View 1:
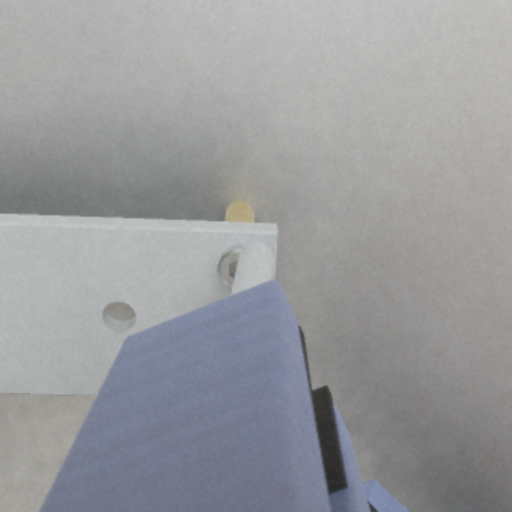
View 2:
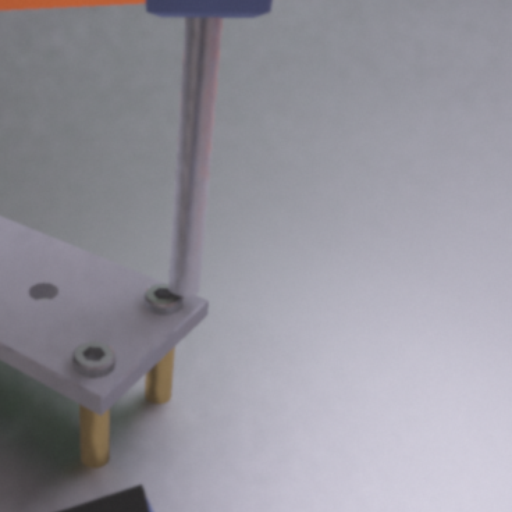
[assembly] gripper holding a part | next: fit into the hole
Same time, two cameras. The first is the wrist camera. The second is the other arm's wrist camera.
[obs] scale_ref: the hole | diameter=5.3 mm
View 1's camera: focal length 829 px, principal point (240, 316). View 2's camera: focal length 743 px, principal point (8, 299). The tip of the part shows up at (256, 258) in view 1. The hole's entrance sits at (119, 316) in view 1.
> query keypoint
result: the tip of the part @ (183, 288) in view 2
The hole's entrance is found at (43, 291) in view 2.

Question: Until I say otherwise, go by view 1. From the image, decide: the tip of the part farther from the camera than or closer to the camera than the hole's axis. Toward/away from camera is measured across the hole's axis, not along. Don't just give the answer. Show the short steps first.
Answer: View 1: tip at (256, 258), hole at (119, 316)
View 2: tip at (183, 288), hole at (43, 291)
Let g be the gap along the axis, d the offset away from view 1's camera, and s the offset to the right in view 1
s ≈ 19.4 mm
In view 1 it looks -13.7 mm out along the axis: 0.48 g + 0.87 d - 0.14 s = -13.7
In view 2 it looks -1.0 mm out along the axis: 0.81 g - 0.39 d - 0.45 s = -1.0
Solving: g = 2.7 mm, d = -14.1 mm
Final answer: closer
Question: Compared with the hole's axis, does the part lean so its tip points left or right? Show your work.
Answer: Tip at (256, 258)
10 mm back along its center line: (253, 280)
If it were straight, that would be at (257, 287)
The difference has a component of 5.6 px left
At about 7.3 px/mm, that's 5.6 / 7.3 = 0.8 mm
Its tail end leans asin(0.8 / 10) = 5° that way, so its tip points right
Final answer: right
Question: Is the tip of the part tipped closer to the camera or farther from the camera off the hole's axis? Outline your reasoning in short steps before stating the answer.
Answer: Tip at (256, 258)
10 mm back along its center line: (253, 280)
If it were straight, that would be at (257, 287)
The difference has a component of 6.7 px closer to the camera
At about 6.67 px/mm, that's 6.7 / 6.67 = 1.0 mm
Its tail end leans asin(1.0 / 10) = 6° that way, so its tip points farther from the camera
Final answer: farther
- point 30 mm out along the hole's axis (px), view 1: (87, 427)
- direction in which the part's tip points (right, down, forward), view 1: [0.06, -0.36, 0.93]
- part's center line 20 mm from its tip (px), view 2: (192, 174)
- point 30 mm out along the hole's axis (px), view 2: (33, 133)
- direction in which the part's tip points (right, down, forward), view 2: [0.05, 0.87, 0.50]
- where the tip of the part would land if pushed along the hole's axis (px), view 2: (182, 301)
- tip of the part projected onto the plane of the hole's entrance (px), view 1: (255, 251)
